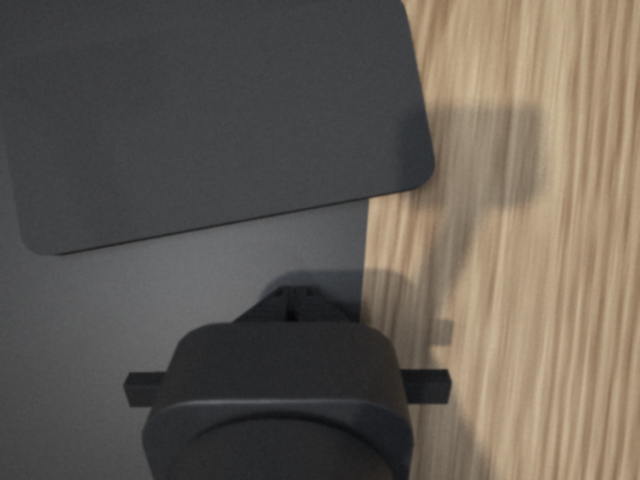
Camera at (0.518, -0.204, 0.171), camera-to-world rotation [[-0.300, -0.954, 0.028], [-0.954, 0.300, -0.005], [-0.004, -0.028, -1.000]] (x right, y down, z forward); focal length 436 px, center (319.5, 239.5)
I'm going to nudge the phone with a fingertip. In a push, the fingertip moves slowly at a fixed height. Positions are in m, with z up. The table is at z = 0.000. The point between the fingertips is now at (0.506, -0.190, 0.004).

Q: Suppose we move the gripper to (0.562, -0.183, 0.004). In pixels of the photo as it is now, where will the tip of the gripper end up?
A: (234, 161)

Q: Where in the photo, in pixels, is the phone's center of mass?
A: (217, 126)

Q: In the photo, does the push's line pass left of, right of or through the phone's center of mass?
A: Through it

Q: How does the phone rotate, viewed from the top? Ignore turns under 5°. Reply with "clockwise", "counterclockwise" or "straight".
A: straight
